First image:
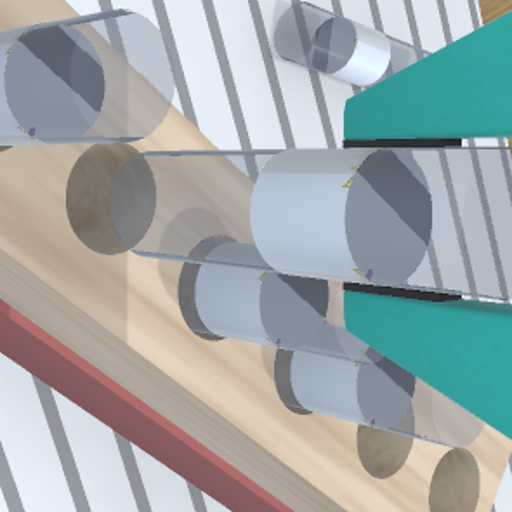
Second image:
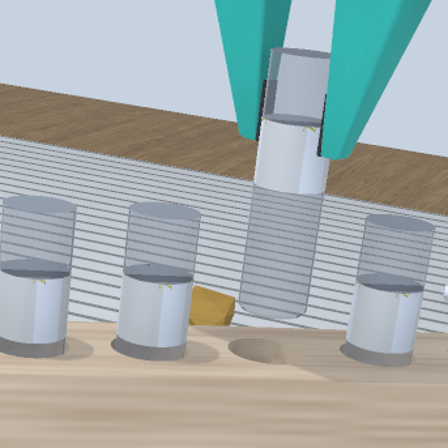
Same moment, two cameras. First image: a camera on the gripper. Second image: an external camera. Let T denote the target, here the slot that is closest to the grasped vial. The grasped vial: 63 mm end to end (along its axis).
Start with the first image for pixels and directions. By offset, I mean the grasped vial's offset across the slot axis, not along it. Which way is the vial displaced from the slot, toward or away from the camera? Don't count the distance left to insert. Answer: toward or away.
toward
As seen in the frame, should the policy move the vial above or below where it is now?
Above
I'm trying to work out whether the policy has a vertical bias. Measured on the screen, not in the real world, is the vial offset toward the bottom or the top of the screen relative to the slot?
Bottom
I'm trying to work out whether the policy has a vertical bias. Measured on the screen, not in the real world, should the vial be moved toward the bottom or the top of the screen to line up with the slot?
Top
